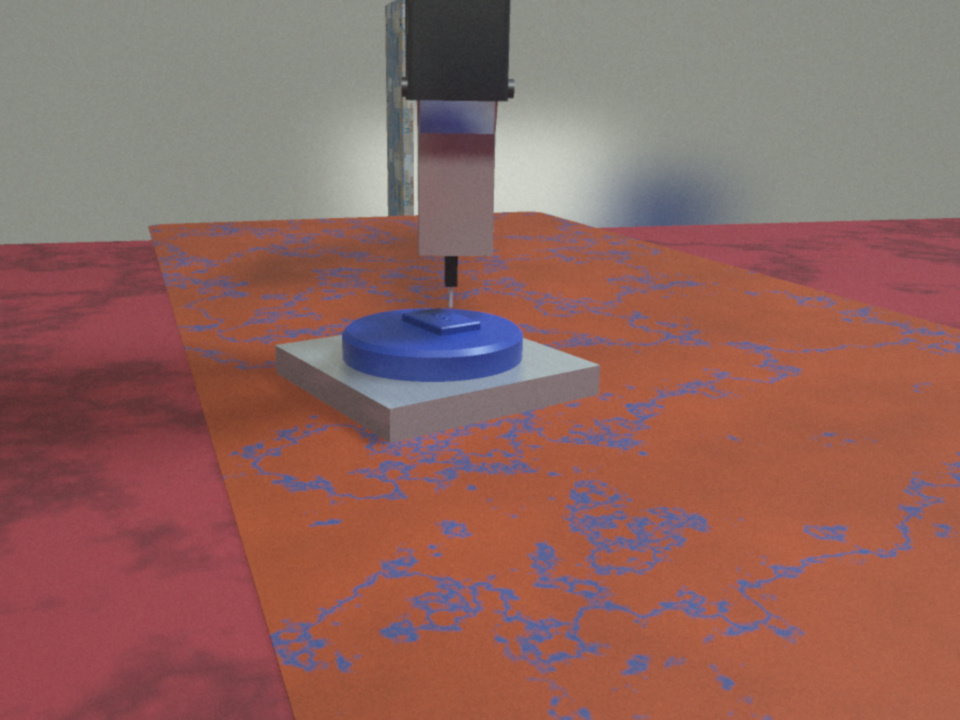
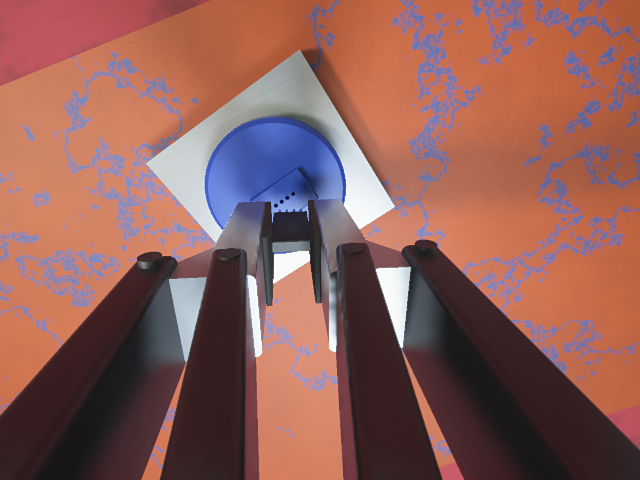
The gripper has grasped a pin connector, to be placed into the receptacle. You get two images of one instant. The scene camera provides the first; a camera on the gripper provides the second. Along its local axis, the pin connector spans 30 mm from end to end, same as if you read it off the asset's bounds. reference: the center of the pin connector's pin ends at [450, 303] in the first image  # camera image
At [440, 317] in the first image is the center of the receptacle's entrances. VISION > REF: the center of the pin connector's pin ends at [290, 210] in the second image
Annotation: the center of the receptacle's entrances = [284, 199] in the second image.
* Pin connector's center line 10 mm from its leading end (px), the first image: [450, 269]
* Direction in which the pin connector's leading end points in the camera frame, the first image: [-0.02, 0.96, 0.29]
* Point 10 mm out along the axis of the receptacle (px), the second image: [284, 208]
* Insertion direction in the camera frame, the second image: [-0.09, -0.40, 0.91]
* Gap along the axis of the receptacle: 3.5 mm
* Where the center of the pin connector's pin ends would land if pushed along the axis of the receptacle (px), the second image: [290, 207]
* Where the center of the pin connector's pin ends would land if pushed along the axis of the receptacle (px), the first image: [450, 315]
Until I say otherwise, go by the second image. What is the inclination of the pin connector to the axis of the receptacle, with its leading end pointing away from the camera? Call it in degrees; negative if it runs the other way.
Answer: 0
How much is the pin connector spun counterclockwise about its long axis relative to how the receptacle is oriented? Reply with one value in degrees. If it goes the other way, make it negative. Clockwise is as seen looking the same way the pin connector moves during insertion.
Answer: -33
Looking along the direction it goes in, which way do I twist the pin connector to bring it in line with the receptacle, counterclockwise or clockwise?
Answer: Twist it 33° counterclockwise.
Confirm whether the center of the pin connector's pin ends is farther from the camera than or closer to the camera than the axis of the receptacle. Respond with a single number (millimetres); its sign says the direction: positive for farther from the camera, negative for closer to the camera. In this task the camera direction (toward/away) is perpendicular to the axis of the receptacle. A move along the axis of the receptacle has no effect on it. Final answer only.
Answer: 2.8
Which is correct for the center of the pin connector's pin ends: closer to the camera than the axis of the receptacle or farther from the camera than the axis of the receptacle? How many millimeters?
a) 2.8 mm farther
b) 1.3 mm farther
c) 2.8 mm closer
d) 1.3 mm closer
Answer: a
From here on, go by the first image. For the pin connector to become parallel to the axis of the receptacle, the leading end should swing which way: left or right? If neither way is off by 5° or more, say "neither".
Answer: neither
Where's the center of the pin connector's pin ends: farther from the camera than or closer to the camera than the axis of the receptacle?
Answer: Farther
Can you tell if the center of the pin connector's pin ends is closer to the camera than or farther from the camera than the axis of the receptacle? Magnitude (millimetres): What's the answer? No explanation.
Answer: 1.9 mm farther
